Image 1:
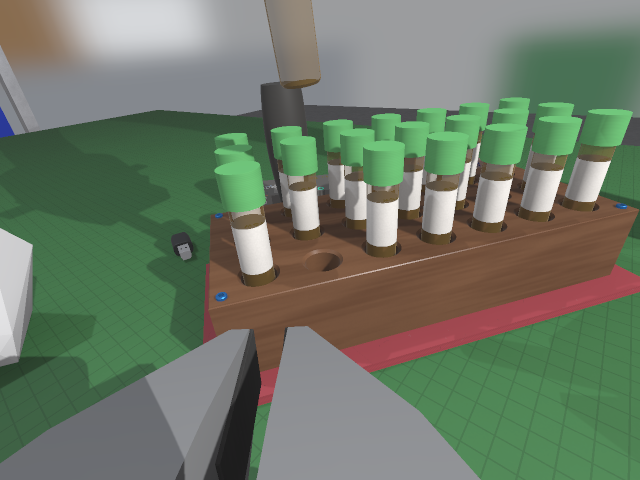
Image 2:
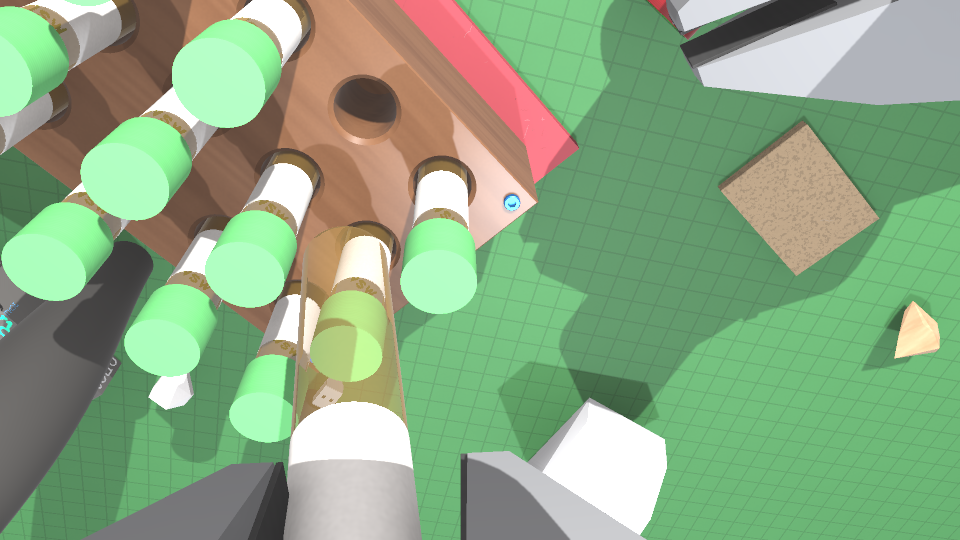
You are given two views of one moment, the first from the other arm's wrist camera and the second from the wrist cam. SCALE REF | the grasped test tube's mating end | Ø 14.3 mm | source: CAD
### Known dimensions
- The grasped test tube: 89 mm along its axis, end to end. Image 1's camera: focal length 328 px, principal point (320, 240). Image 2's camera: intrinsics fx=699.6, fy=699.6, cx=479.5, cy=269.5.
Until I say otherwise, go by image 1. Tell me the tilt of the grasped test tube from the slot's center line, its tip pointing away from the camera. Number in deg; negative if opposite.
7
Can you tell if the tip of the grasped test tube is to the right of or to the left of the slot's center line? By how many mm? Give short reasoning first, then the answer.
Tip at (301, 83), slot at (322, 259)
Gap along the axis ≈ 76.2 mm
Pushed straight in, it lands at (317, 265)
Its miss has a component of 5.2 px to the left
Scale that way ≈ 2.14 px/mm
Offset = 5.2 / 2.14 = 2.4 mm
Answer: 2.4 mm left
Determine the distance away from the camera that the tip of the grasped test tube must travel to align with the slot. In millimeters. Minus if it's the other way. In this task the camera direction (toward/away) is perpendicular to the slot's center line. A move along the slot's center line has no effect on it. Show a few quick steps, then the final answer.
Image 1: tip at (301, 83), slot at (322, 259)
Image 2: tip at (345, 259), slot at (364, 110)
Let g be the gap along the axis, d the offset away from image 1's camera, and s the offset to the right in image 1
s ≈ -2.4 mm
In image 1 it looks 61.4 mm out along the axis: 0.84 g + 0.55 d + 0.01 s = 61.4
In image 2 it looks 4.6 mm across the axis (right is positive): -0.64 d - 0.77 s = 4.6
Solving: g = 75.9 mm, d = -4.3 mm
Answer: 4.3
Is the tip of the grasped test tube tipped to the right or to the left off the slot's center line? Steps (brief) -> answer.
Tip at (301, 83)
20 mm back along its center line: (290, 14)
If it were straight, that would be at (294, 14)
The difference has a component of 4.7 px to the left
At about 3.18 px/mm, that's 4.7 / 3.18 = 1.5 mm
Its tail end leans asin(1.5 / 20) = 4° that way, so its tip points to the right
Answer: right
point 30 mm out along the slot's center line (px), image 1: (317, 201)
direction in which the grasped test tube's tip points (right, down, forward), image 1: [0.14, 0.79, 0.60]
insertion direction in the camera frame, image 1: [0.07, 0.87, 0.50]
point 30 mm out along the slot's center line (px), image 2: (350, 155)
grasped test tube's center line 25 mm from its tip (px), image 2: (347, 348)
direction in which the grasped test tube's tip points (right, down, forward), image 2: [-0.17, -0.53, 0.83]
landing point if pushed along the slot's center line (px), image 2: (383, 111)
